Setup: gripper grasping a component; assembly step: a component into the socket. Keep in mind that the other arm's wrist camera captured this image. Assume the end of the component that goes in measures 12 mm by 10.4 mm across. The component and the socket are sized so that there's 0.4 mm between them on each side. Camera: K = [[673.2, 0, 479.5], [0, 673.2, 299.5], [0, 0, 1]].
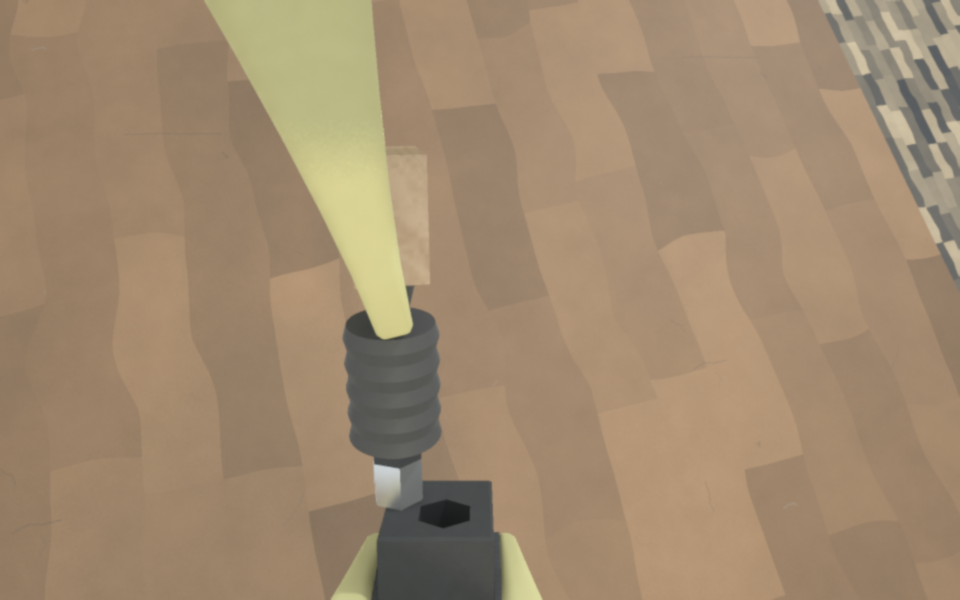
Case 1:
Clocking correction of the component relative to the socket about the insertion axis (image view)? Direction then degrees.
CW 13 deg
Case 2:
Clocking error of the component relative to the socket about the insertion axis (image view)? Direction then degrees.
CCW 13 deg
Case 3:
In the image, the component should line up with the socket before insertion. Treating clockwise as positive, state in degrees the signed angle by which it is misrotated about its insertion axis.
-13°
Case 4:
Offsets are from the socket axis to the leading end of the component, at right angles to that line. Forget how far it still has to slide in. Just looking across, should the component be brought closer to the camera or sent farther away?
closer
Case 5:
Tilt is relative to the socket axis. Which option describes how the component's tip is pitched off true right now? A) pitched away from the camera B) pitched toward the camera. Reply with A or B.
A
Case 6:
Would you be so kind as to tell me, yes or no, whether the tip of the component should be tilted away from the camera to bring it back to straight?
No
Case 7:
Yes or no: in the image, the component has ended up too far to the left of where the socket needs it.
Yes
